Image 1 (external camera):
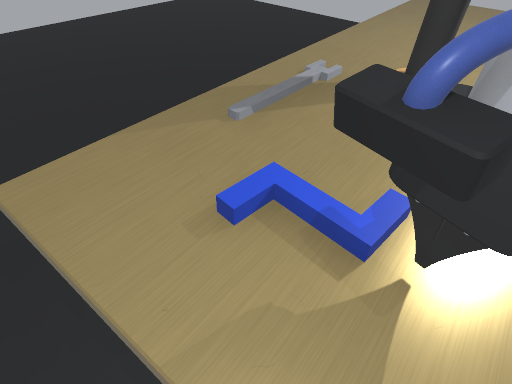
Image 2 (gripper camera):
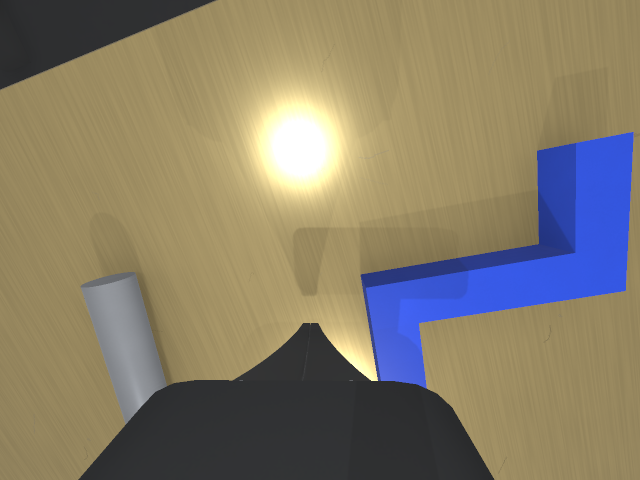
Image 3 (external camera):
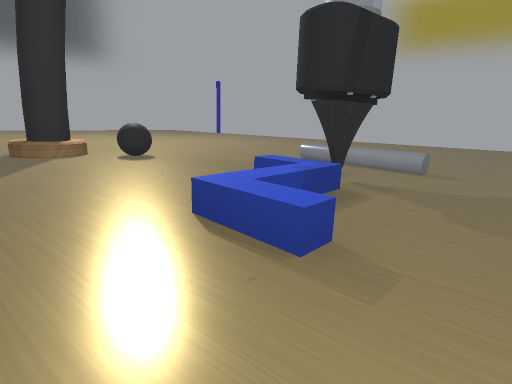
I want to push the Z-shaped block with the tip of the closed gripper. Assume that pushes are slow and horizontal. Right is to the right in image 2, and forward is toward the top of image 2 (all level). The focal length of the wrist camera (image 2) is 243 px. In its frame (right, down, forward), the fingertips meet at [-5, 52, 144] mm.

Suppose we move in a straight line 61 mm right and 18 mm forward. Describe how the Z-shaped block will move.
It slides along with almost no turn.

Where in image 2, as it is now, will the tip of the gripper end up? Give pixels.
[417, 299]

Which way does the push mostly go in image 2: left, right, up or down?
right
